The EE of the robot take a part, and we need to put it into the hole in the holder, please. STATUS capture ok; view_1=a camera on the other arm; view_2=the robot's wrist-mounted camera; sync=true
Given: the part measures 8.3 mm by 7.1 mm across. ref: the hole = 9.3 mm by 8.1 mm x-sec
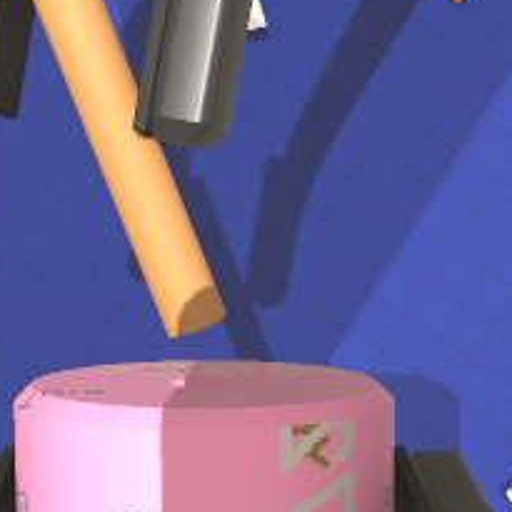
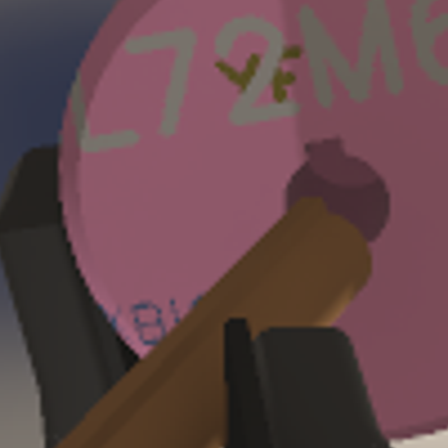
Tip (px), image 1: (198, 326)
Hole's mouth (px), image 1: (201, 382)
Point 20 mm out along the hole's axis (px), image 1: (200, 208)
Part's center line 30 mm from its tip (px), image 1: (98, 75)
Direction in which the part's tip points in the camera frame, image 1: [0.36, 0.91, 0.18]
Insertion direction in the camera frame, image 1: [0.00, 0.99, 0.12]
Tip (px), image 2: (328, 252)
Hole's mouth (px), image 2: (336, 203)
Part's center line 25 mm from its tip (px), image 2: (170, 424)
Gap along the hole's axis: 7 mm
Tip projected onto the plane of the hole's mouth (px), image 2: (335, 221)
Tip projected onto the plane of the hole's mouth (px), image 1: (198, 384)
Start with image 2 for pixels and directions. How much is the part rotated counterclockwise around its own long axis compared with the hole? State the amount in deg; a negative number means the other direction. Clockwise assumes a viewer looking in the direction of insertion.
2
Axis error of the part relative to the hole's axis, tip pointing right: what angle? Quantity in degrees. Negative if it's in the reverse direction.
18
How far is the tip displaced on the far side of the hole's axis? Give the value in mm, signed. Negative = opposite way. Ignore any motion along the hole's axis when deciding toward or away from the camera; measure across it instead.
1
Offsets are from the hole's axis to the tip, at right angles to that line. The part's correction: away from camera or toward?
Toward the camera.
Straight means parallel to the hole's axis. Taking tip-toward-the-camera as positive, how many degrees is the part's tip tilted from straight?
12 degrees
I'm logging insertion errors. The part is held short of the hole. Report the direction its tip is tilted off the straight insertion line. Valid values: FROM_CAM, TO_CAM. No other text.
TO_CAM
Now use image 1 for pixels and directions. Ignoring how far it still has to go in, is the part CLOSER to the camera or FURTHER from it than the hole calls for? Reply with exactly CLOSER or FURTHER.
CLOSER
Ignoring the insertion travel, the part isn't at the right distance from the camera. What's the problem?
It's too close to the camera.
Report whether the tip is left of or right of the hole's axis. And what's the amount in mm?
0 mm
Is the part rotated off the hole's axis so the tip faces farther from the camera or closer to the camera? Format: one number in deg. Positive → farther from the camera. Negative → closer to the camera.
4
